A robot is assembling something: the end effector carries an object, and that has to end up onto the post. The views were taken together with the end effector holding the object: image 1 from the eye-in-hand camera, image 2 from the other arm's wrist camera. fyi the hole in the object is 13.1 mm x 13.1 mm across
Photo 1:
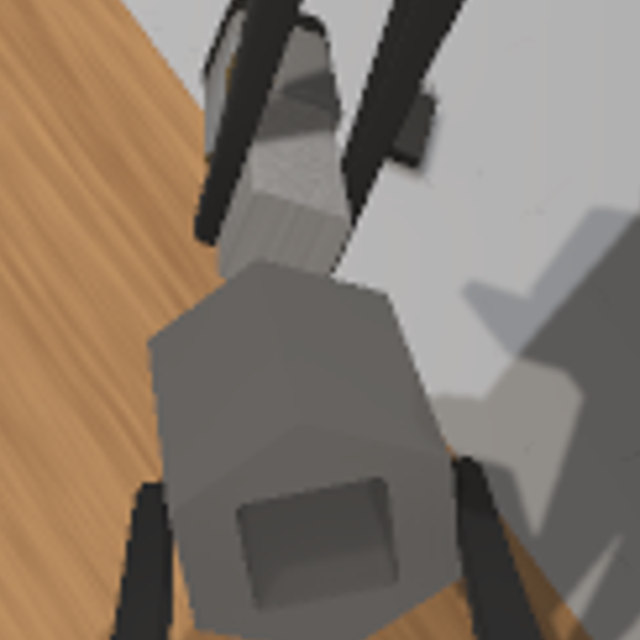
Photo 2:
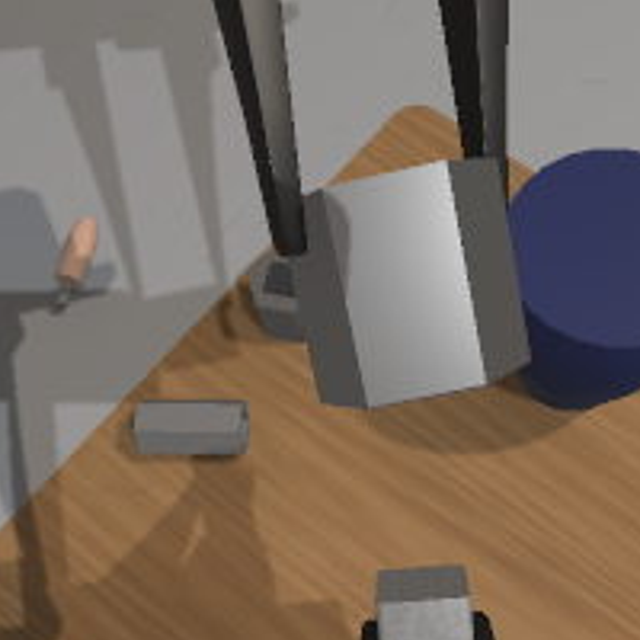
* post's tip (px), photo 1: (284, 249)
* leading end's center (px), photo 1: (276, 370)
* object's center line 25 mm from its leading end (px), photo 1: (318, 542)
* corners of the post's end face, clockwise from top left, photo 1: (254, 188), (354, 221), (314, 307), (216, 276)
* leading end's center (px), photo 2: (424, 383)
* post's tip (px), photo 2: (421, 583)
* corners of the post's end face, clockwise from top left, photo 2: (376, 570), (463, 563), (471, 596), (374, 604)
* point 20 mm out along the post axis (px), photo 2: (409, 442)
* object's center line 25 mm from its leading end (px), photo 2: (386, 187)
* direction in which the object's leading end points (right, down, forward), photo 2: [0.20, 0.95, 0.22]
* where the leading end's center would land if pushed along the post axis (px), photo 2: (440, 583)
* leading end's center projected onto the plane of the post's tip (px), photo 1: (266, 238)
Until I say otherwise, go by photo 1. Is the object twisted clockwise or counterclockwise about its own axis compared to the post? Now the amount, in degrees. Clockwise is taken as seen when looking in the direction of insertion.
counterclockwise, 30°
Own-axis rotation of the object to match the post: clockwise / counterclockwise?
clockwise
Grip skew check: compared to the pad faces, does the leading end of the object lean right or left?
left
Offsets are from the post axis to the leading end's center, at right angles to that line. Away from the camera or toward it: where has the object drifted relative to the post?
Toward it
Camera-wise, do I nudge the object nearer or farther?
farther
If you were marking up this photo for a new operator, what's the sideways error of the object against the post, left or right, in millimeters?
Left, 2.1 mm
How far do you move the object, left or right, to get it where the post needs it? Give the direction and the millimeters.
2.1 mm right
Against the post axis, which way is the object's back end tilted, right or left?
right
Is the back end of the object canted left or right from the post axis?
right
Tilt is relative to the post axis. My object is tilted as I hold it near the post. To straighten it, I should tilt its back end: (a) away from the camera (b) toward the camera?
b
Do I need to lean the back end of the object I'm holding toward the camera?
Yes.
